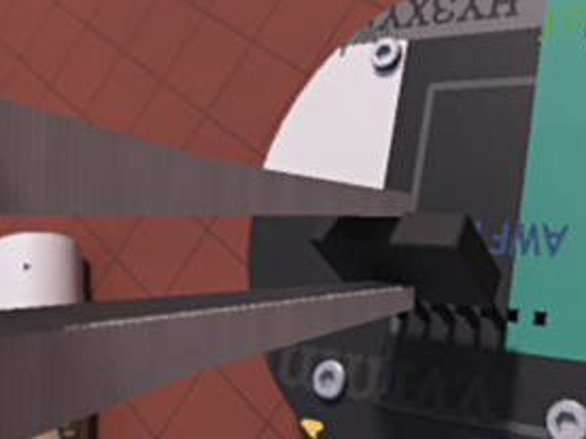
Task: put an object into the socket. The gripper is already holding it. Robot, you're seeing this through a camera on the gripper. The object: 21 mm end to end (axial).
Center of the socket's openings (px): [485, 312]
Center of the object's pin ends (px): [451, 322]
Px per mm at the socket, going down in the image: 8.0
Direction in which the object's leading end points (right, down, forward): [0.42, 0.60, 0.68]
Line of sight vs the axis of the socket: 23°

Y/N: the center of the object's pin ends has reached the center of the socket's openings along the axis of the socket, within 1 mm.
Yes
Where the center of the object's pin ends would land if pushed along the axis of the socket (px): [452, 322]
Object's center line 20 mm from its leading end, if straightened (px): [374, 296]

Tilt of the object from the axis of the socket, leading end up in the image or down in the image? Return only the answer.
Down

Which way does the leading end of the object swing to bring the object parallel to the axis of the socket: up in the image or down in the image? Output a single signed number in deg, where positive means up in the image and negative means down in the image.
21

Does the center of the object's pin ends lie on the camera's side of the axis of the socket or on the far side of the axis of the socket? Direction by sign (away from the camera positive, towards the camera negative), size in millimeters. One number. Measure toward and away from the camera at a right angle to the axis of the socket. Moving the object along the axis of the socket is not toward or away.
3.8

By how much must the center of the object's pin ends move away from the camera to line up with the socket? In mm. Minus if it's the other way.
-3.8

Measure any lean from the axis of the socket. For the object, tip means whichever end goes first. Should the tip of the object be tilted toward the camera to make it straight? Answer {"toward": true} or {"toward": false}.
{"toward": false}

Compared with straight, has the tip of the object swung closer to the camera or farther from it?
closer

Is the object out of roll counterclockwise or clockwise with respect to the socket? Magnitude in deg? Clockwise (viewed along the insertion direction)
0°

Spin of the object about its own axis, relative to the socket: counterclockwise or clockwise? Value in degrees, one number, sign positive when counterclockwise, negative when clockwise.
0
